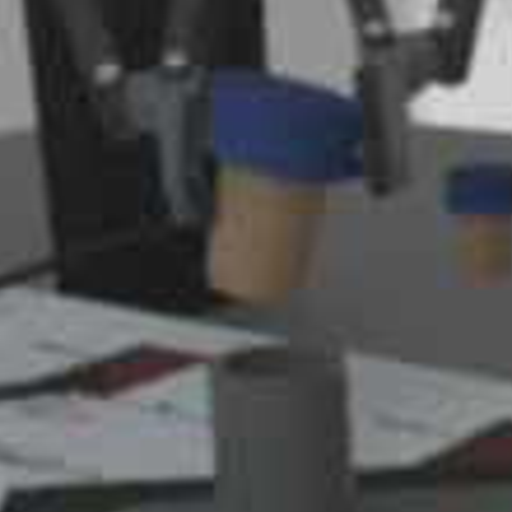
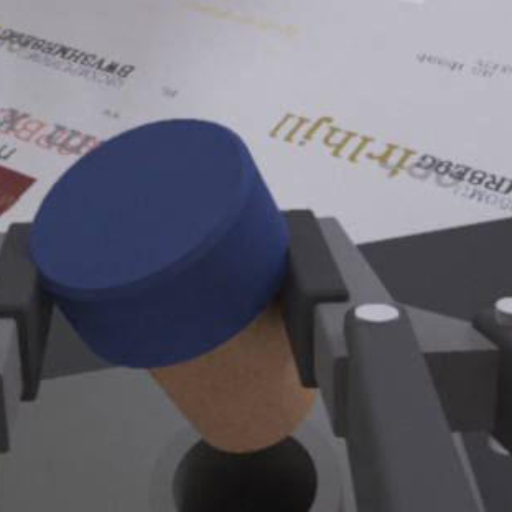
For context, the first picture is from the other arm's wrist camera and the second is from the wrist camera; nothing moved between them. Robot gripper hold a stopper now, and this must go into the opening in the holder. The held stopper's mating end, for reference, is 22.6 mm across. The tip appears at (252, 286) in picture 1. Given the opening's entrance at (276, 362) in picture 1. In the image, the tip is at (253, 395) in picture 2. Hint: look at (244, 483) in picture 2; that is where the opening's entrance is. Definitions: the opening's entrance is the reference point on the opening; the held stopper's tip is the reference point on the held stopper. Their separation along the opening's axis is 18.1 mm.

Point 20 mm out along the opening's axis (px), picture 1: (270, 273)
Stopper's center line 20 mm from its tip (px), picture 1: (269, 196)
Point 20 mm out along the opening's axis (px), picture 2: (228, 406)
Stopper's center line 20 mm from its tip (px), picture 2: (202, 312)
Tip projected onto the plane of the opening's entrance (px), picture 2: (266, 465)
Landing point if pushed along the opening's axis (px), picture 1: (258, 366)

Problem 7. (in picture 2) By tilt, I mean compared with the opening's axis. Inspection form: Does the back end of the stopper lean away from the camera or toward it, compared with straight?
The back end leans 2° away from the camera.

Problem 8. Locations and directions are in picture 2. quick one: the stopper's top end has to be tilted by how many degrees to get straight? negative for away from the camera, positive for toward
+2°

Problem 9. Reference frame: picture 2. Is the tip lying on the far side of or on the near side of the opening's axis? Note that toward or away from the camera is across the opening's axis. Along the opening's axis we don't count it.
Far side

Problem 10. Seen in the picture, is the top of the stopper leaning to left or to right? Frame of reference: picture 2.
left

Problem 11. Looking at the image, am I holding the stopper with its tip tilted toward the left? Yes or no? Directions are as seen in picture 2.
No

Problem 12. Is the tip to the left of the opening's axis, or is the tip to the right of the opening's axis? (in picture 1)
Left

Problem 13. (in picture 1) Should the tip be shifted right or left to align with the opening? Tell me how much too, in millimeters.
4.1 mm right
